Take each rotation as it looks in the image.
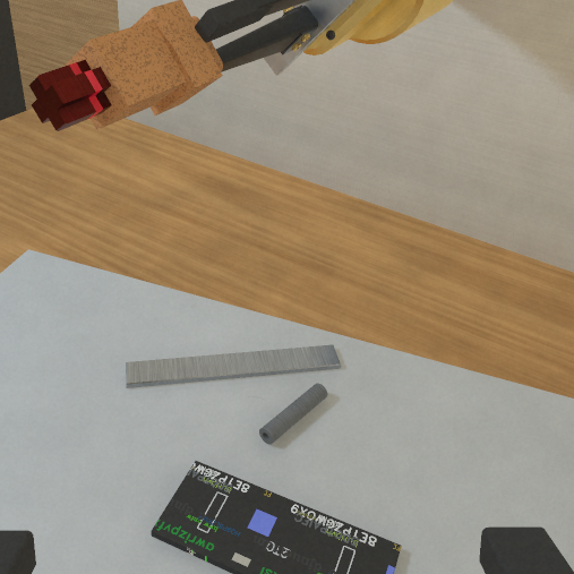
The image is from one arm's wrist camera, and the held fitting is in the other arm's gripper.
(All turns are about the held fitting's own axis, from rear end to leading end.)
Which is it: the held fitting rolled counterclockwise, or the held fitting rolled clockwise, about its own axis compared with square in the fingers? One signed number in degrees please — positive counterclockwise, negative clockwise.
-10

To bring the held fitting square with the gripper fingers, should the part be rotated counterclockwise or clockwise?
Counterclockwise
